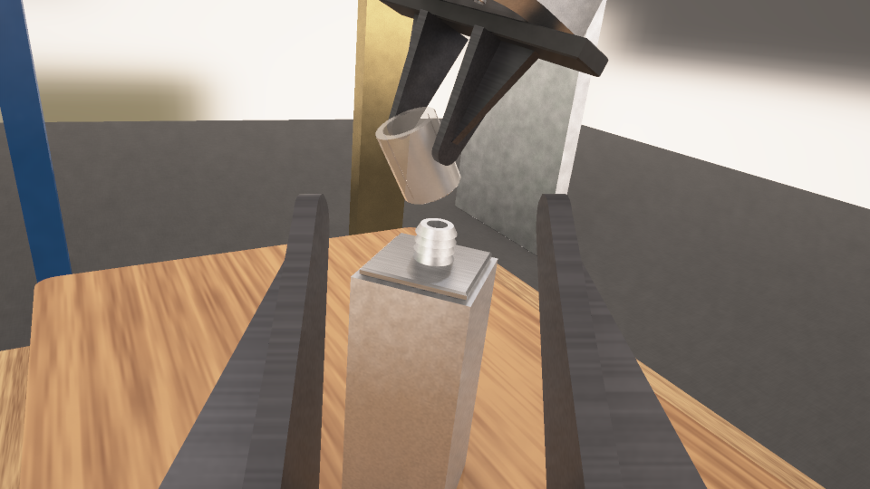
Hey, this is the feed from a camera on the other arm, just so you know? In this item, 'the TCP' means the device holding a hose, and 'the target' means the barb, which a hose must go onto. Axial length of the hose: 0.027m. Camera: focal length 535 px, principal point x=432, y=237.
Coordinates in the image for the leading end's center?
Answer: x=432, y=186
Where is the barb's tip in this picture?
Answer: x=437, y=224
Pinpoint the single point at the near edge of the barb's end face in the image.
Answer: x=436, y=230
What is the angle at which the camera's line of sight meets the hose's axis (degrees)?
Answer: 63
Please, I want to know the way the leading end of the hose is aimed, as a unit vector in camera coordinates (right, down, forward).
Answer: [0.35, 0.77, 0.53]
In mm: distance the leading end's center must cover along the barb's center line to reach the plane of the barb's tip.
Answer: 15.6 mm
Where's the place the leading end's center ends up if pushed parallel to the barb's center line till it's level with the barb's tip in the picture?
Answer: x=428, y=225
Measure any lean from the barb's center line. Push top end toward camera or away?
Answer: away
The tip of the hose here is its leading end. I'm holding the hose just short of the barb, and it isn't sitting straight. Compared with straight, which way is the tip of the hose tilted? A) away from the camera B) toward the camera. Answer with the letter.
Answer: A
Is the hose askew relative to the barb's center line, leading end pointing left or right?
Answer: right
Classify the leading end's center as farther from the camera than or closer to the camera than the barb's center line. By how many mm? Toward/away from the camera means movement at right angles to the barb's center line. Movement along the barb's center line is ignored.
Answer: 2.8 mm closer
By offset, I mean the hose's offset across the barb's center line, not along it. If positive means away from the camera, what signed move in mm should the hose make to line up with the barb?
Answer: +2.8 mm
